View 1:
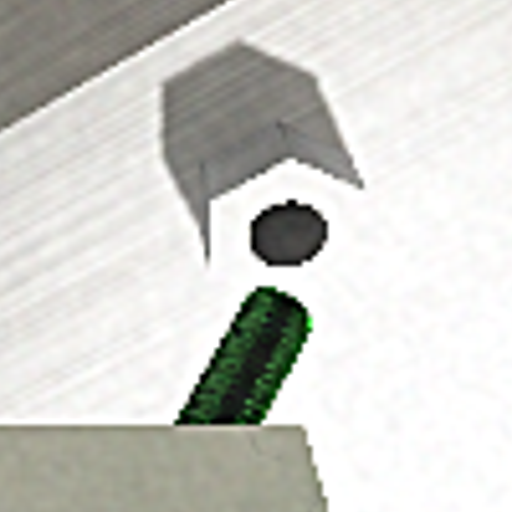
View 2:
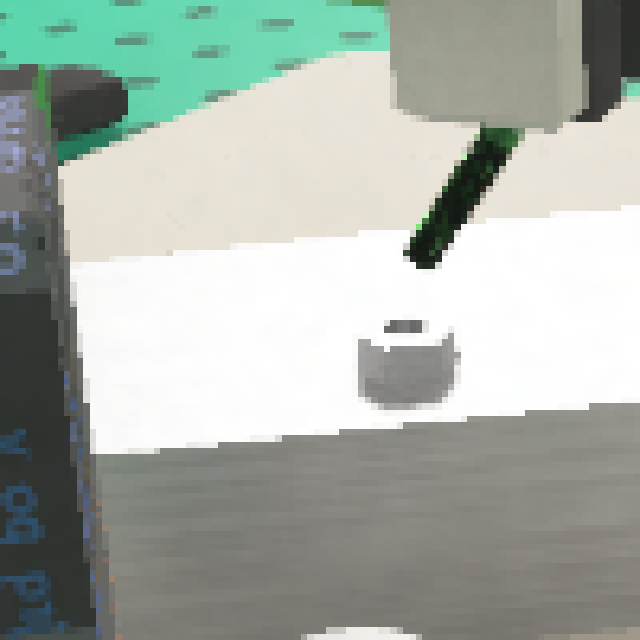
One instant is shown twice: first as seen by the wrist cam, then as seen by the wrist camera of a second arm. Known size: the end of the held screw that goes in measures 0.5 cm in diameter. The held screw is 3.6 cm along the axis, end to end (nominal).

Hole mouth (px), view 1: (288, 234)
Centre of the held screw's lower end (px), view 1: (279, 311)
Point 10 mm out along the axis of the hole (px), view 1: (317, 320)
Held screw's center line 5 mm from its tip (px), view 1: (250, 364)
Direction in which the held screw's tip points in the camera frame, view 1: [0.51, -0.57, 0.64]
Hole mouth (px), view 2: (405, 327)
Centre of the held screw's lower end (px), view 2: (418, 261)
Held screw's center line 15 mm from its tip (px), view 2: (482, 162)
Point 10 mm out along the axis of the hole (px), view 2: (400, 251)
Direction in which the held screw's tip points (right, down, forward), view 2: [-0.47, 0.74, 0.47]
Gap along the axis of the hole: 9.0 mm
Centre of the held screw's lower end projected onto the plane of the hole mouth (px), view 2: (422, 329)
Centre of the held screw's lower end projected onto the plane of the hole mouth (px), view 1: (256, 235)

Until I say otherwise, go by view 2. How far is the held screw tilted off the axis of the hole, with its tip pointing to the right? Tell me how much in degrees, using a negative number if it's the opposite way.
-34

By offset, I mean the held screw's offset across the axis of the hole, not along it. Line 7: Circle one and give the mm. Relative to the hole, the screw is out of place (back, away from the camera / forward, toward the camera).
Forward, toward the camera, 1.0 mm

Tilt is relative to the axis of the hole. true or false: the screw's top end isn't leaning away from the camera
true

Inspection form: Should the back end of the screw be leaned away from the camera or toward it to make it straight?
The back end should be leaned 3° away from the camera.

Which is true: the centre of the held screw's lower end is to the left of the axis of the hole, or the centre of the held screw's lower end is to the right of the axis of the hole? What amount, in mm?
Right, 2.0 mm

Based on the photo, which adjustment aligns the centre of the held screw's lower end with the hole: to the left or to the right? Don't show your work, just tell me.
Left
